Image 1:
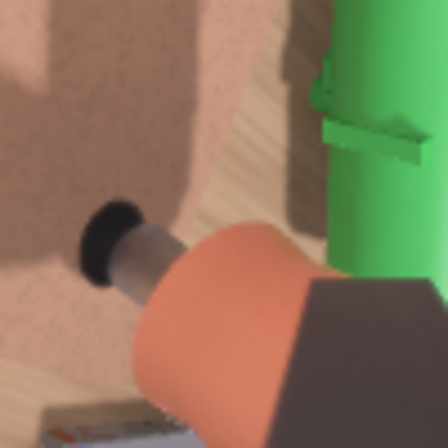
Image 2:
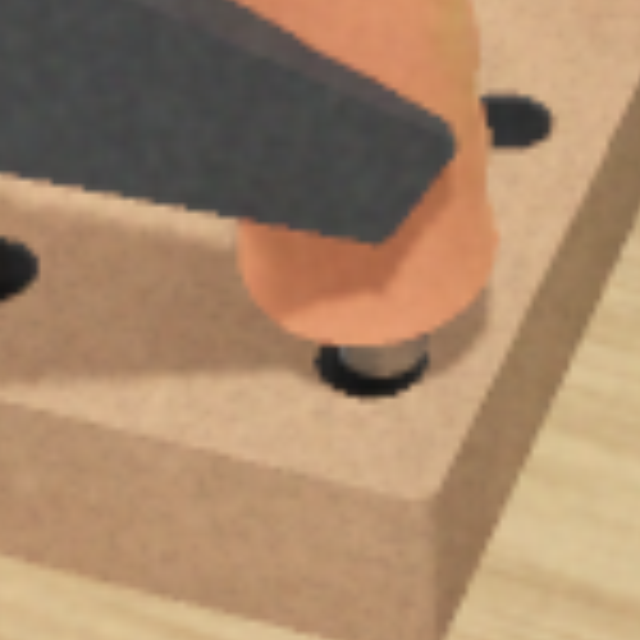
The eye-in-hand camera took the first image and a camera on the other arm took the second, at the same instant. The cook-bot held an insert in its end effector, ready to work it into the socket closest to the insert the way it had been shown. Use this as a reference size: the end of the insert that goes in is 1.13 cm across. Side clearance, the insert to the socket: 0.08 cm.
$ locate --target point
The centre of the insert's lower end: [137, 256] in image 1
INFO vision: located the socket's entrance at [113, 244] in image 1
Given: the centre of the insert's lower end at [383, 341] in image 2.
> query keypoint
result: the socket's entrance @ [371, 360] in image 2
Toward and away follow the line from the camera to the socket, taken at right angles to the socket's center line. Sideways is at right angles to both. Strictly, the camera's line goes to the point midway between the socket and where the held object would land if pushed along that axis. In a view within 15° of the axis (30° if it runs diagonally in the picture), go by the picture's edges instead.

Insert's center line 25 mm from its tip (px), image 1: [249, 341]
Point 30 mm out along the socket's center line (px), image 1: [267, 304]
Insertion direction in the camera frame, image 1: [-0.80, -0.17, 0.58]
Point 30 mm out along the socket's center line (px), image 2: [366, 165]
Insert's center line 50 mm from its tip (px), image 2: [338, 52]
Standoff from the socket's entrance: 3.9 mm
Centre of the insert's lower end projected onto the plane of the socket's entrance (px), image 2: [384, 365]
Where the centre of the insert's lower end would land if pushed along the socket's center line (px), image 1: [120, 249]
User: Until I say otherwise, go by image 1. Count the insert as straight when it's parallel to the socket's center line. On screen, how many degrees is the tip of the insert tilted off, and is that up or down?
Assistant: 12°, up
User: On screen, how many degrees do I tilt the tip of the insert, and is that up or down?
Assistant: 12°, down
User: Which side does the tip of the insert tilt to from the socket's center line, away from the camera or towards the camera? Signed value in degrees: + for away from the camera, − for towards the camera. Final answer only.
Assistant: 1
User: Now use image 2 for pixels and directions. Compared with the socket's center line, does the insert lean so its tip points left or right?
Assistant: Right
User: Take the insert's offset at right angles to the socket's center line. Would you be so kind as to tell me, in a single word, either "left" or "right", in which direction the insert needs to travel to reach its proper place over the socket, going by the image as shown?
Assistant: left
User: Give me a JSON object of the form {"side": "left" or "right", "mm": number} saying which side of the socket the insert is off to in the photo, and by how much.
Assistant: {"side": "right", "mm": 1.6}
